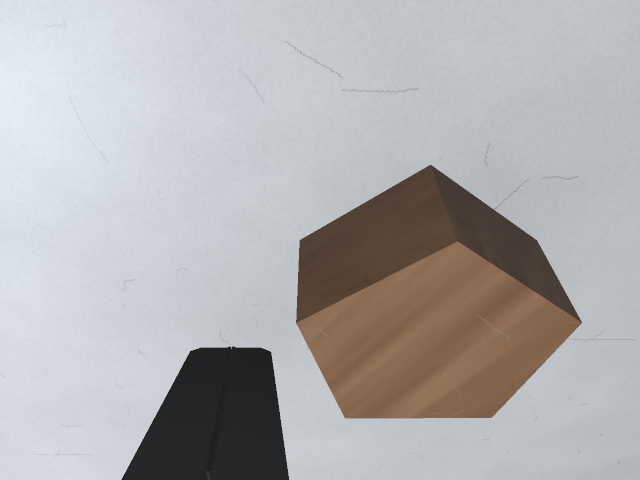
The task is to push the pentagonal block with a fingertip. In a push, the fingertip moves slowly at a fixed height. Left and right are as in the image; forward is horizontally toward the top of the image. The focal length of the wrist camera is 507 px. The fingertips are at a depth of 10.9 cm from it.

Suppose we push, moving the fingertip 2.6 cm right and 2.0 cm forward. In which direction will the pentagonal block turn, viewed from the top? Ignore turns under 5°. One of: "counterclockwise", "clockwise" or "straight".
clockwise

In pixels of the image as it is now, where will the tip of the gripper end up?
(357, 283)

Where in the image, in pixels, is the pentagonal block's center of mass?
(422, 307)
